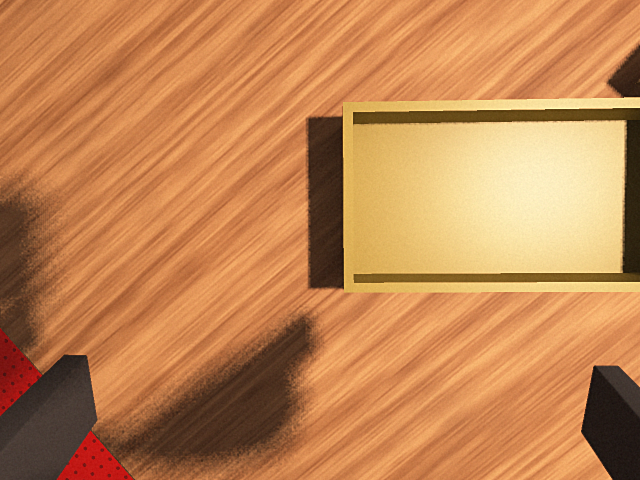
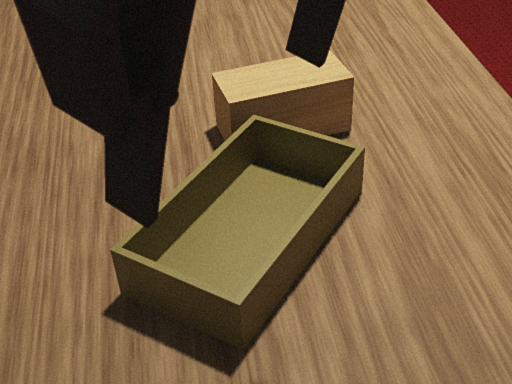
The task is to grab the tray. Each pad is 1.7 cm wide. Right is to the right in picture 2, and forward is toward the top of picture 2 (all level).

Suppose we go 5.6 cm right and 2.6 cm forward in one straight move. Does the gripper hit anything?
No
